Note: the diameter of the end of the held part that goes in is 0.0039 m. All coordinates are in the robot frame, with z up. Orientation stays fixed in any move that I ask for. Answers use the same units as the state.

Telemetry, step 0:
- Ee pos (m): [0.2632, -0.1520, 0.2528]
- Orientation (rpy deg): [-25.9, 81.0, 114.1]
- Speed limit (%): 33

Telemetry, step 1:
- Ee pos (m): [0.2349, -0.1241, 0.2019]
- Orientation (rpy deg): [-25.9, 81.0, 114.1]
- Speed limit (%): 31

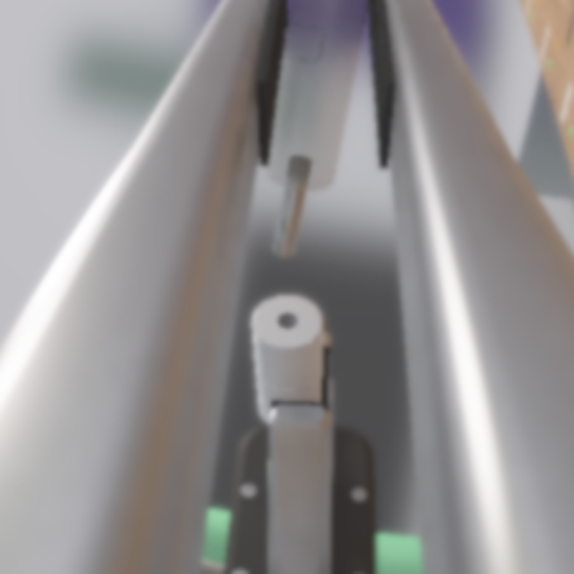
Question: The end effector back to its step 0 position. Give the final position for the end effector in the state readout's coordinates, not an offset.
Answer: [0.2632, -0.1520, 0.2528]
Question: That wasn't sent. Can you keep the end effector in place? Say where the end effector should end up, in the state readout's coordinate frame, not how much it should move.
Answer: [0.2349, -0.1241, 0.2019]
